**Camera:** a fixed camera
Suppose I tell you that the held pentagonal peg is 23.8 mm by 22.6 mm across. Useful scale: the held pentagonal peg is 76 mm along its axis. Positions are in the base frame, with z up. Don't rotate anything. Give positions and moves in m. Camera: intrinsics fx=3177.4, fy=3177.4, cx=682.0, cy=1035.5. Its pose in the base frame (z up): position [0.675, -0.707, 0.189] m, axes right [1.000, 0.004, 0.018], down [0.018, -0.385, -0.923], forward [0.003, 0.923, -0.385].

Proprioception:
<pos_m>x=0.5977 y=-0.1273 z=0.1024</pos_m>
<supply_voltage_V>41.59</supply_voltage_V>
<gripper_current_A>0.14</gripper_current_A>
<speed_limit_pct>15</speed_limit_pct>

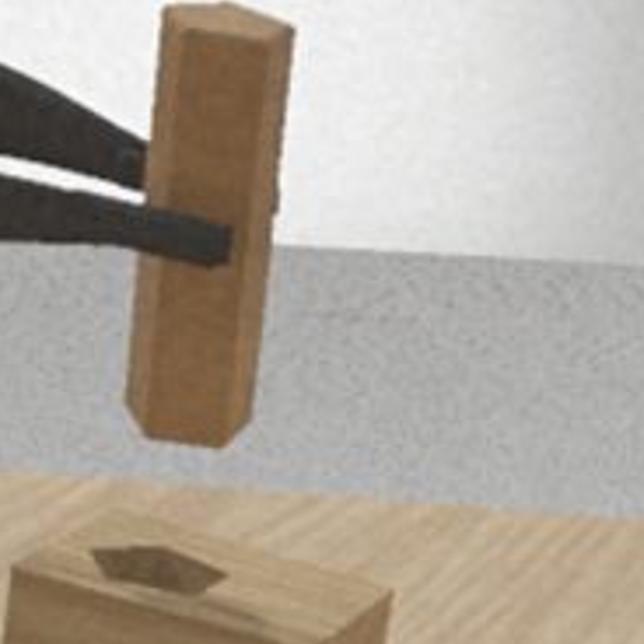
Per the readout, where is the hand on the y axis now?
-0.1273 m
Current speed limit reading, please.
15%
